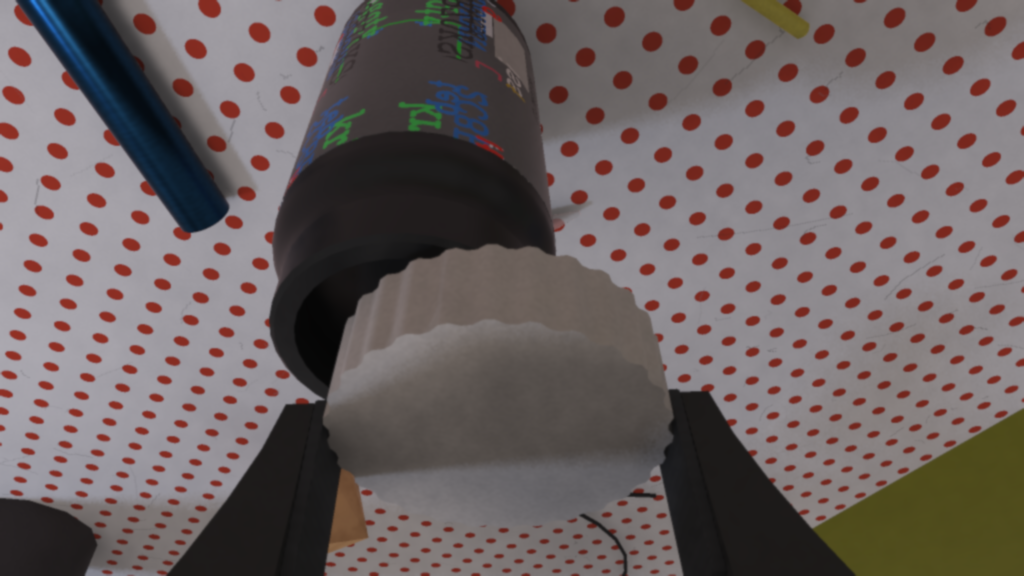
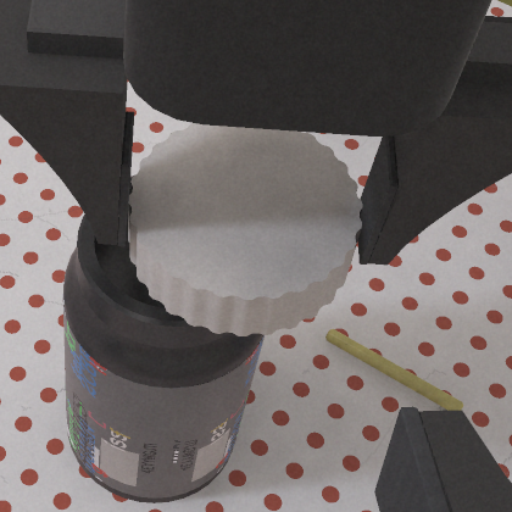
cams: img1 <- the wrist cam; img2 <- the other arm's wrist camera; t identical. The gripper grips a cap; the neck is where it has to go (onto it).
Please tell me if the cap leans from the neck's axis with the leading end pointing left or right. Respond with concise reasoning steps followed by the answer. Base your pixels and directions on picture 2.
Leading end at (239, 241)
10 mm back along its center line: (242, 214)
If it were straight, that would be at (244, 214)
The difference has a component of 1.9 px left
At about 4.59 px/mm, that's 1.9 / 4.59 = 0.4 mm
Its tail end leans asin(0.4 / 10) = 2° that way, so its leading end points right
Answer: Right
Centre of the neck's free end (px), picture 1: (409, 343)
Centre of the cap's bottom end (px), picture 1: (500, 366)
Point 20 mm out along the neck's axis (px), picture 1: (399, 447)
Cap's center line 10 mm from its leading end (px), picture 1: (499, 416)
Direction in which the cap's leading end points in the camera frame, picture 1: [0.01, -0.68, 0.74]
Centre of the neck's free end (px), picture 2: (173, 241)
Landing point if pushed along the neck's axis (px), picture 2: (237, 251)
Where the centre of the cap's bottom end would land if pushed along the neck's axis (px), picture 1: (499, 347)
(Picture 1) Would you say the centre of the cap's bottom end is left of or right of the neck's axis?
Right
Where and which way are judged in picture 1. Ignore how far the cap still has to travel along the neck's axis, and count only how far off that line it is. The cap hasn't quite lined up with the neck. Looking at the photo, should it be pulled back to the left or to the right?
It should be pulled back to the left.
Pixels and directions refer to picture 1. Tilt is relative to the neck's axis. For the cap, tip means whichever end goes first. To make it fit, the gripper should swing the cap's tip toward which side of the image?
Left
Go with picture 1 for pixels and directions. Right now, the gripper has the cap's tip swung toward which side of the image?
Right
